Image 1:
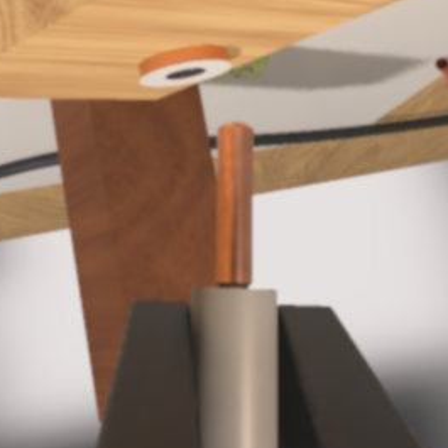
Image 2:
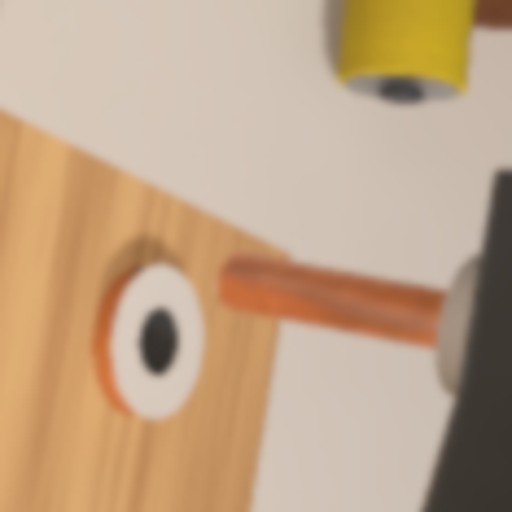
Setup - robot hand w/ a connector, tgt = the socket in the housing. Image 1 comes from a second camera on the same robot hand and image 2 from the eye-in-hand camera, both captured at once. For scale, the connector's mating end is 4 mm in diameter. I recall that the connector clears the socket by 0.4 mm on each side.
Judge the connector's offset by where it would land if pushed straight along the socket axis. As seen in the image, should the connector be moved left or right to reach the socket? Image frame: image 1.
Left

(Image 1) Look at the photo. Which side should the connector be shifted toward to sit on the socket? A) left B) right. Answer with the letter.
A

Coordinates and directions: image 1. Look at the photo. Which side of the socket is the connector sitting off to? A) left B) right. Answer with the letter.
B

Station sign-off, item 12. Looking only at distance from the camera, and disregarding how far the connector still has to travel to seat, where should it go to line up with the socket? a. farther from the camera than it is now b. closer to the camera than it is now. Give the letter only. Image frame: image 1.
b

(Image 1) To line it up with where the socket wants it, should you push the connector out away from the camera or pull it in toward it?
Pull in

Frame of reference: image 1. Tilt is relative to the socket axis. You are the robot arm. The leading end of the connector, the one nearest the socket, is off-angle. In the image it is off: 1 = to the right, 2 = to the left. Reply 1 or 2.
1

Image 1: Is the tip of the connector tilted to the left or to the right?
The tip is tilted to the right.
